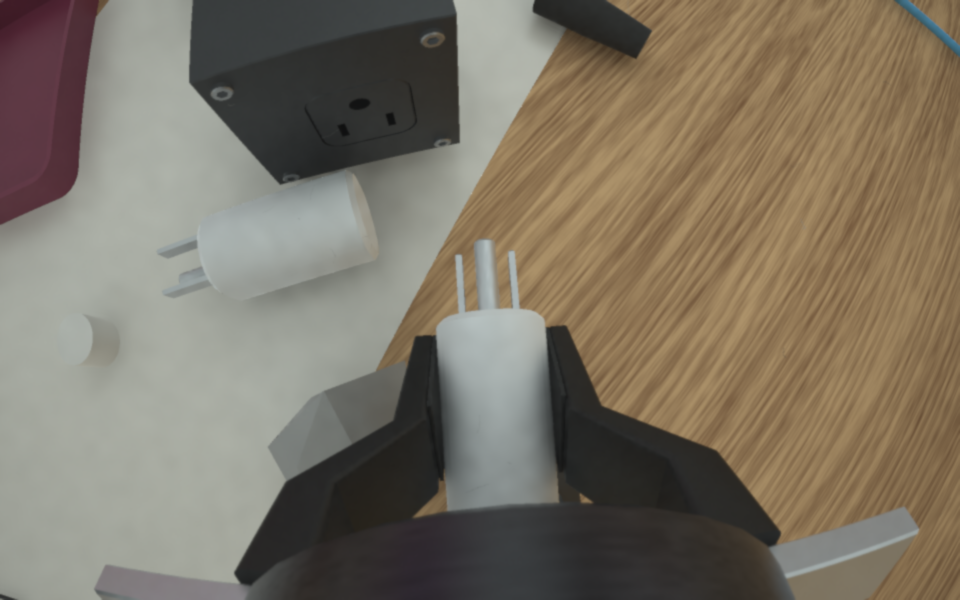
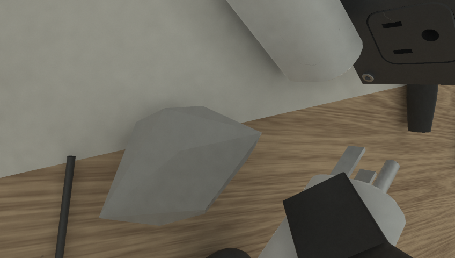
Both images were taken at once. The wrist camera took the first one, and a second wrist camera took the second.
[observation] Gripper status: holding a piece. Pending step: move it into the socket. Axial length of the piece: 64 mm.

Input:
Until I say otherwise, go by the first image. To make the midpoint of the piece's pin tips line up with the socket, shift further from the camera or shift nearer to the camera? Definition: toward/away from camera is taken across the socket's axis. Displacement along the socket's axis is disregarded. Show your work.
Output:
The first image: tip at [484, 249], socket at [363, 115]
The second image: tip at [376, 161], socket at [412, 37]
Let g be the gap along the axis, d the offset away from the first image's camera, and s the offset to the right in the first image
s ≈ 22.2 mm
In the first image it looks 35.3 mm out along the axis: 0.86 g + 0.5 d - 0.05 s = 35.3
In the second image it looks 10.4 mm across the axis (right is positive): -0.81 d + 0.59 s = 10.4
Solving: g = 40.4 mm, d = 3.3 mm
=> Nearer

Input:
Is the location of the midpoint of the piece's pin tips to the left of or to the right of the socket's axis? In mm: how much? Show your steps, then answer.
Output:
Tip at [484, 249], socket at [363, 115]
Gap along the axis ≈ 40.0 mm
Pushed straight in, it lands at [450, 103]
Its miss has a component of 87.2 px to the right
Scale that way ≈ 3.93 px/mm
Offset = 87.2 / 3.93 = 22.2 mm
=> Right, 22.2 mm

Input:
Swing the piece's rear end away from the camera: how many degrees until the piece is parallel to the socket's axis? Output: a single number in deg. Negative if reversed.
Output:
4

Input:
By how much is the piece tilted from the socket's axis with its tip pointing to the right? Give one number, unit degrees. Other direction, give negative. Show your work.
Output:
Tip at [484, 249]
50 mm back along its center line: [500, 465]
If it were straight, that would be at [532, 458]
The difference has a component of 34.2 px to the left
At about 4.42 px/mm, that's 34.2 / 4.42 = 7.7 mm
Its rear end leans asin(7.7 / 50) = 9° that way, so its tip points to the right
=> 9

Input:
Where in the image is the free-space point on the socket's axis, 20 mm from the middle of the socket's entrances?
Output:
[375, 186]

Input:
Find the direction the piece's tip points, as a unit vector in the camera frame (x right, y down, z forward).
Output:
[-0.07, -0.97, 0.21]

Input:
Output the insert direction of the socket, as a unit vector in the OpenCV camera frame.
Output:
[-0.22, -0.96, 0.14]

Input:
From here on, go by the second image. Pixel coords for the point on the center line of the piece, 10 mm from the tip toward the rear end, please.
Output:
[364, 181]

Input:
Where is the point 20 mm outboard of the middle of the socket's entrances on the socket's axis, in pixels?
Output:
[388, 77]

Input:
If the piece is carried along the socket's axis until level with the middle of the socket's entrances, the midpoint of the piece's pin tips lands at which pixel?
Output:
[418, 80]
